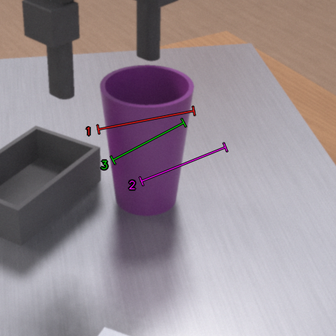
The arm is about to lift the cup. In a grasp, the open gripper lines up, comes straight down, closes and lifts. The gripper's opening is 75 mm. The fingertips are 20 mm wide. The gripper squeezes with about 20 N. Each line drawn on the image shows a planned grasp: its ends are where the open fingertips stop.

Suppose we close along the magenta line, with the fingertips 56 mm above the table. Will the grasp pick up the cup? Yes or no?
No
